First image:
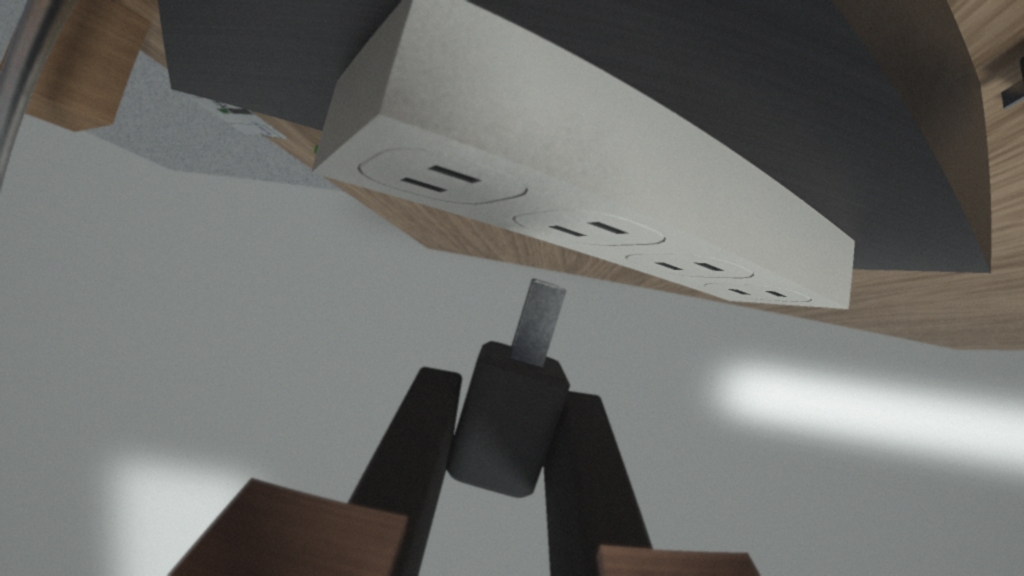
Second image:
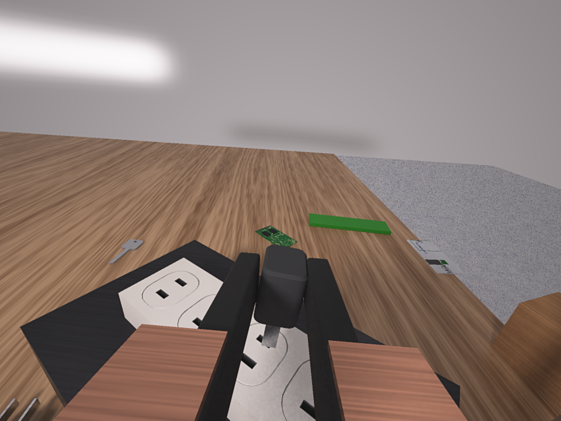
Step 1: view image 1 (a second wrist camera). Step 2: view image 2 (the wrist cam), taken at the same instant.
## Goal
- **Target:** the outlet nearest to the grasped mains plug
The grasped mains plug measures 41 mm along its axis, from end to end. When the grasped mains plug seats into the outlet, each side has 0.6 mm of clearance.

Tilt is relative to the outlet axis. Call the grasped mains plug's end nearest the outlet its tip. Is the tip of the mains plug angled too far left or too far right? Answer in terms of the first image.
Too far right
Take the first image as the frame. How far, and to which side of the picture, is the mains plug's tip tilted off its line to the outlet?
7° to the right
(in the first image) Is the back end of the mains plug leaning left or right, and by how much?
Left, 7°
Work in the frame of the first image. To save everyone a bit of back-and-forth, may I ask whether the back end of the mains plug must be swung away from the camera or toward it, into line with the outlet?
Toward
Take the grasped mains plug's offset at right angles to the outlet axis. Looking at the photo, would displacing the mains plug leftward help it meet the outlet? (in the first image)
No
